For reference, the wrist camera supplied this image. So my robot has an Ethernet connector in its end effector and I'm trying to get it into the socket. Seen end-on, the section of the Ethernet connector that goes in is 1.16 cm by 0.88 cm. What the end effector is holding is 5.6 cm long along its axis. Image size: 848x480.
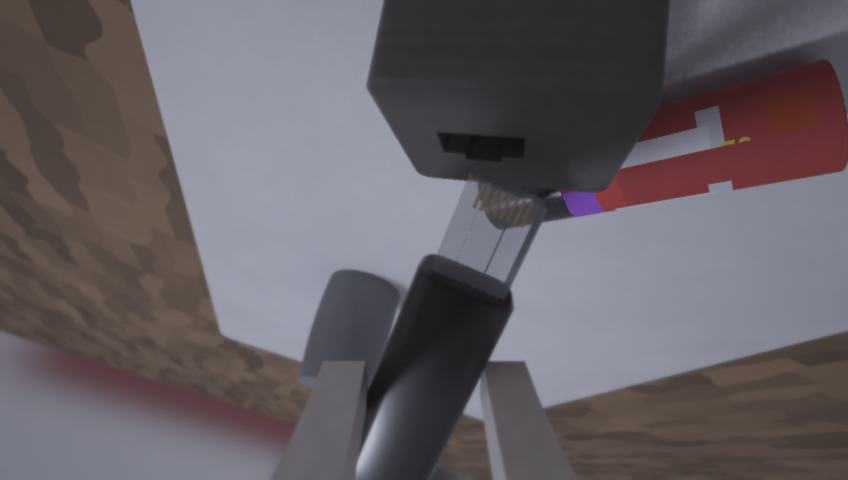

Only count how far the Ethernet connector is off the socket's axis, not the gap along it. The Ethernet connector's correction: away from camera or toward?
Toward the camera.
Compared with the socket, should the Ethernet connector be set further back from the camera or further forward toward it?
Further forward
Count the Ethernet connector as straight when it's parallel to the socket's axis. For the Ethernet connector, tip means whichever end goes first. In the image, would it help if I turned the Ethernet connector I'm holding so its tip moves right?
No
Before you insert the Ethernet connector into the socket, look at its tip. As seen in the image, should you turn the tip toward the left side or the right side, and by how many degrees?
The left side, 15 degrees
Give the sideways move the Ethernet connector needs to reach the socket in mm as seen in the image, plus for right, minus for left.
-4.7 mm
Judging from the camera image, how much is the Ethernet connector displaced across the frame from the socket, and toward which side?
4.7 mm toward the right
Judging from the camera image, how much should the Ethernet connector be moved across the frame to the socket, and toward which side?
4.7 mm toward the left
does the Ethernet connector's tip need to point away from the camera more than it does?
yes
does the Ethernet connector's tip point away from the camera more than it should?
no
